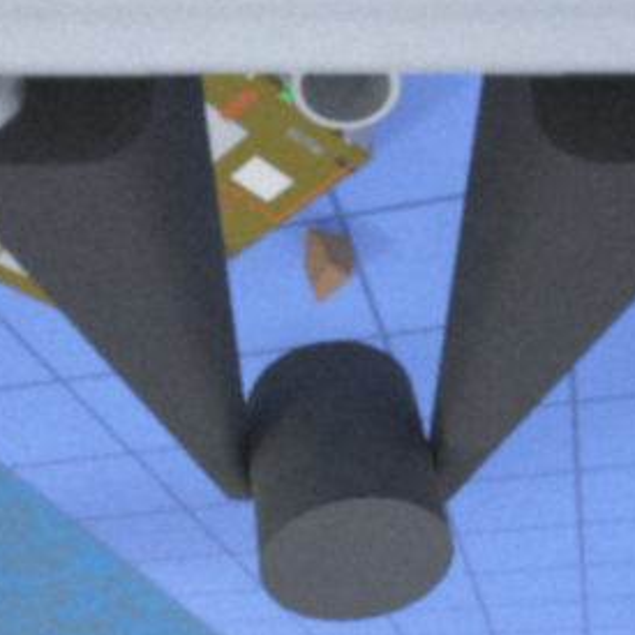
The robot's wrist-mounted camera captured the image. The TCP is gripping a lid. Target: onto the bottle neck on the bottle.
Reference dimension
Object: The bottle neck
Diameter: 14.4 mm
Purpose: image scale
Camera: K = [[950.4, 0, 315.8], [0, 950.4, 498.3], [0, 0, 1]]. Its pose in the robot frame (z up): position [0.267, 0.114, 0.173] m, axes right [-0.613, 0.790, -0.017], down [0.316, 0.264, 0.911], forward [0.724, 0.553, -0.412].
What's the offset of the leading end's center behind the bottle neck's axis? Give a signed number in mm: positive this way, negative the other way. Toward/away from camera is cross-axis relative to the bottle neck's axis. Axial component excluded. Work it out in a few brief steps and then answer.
Leading end at [330, 405], bottle neck at [345, 87]
Gap along the axis ≈ 43.4 mm
Pushed straight on, it lands at [333, 126]
Its miss has a component of 38.4 px away from the viewer
Scale that way ≈ 5.96 px/mm
Offset = 38.4 / 5.96 = 6.4 mm
So: 6.4
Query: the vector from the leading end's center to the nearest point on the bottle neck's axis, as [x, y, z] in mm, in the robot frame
[-6.0, -2.8, 0.0]
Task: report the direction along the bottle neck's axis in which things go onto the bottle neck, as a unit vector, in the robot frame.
[0.00, 0.00, -1.00]
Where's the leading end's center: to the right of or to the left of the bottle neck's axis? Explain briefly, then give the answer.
Leading end at [330, 405], bottle neck at [345, 87]
Gap along the axis ≈ 43.4 mm
Pushed straight on, it lands at [333, 126]
Its miss has a component of 11.8 px to the left
Scale that way ≈ 7.57 px/mm
Offset = 11.8 / 7.57 = 1.6 mm
So: left
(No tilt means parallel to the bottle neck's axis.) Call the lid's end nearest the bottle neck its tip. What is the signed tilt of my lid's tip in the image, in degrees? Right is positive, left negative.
-7°
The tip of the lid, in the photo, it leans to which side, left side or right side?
left
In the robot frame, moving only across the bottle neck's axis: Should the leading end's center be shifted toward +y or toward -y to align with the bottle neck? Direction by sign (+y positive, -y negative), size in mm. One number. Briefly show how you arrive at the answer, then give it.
Move to the right ≈ 1.6 mm, along [-0.62, 0.78, 0.00]
Move away from the viewer ≈ -6.4 mm, along [0.78, 0.62, 0.00]
y: 1.6 × 0.78 + -6.4 × 0.62 = -2.7 mm
So: -2.7
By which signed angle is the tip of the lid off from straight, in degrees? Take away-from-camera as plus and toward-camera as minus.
+18°
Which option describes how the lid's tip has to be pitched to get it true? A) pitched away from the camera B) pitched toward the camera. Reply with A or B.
B
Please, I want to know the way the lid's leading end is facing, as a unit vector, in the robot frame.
[0.31, 0.09, -0.95]
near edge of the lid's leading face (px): [326, 338]
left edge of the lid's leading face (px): [245, 412]
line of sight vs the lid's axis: 43°
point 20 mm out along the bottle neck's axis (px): [345, 209]
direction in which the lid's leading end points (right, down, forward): [-0.10, -0.74, 0.67]
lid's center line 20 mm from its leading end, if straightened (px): [328, 567]
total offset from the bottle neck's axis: 6.6 mm
